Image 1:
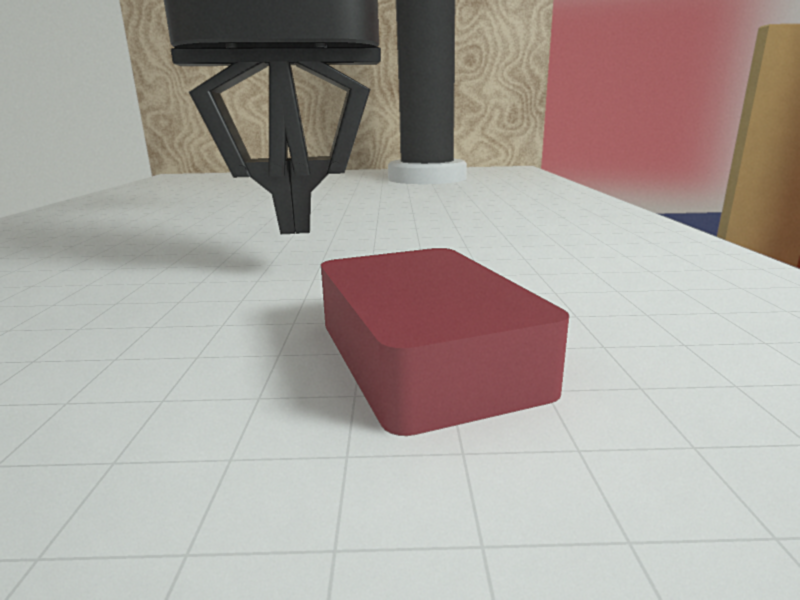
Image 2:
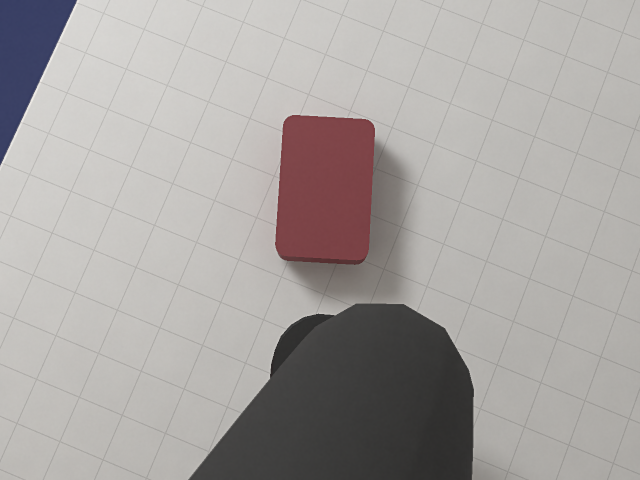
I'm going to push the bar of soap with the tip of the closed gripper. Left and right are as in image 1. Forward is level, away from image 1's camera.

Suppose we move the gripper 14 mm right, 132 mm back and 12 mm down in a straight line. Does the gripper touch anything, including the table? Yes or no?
No
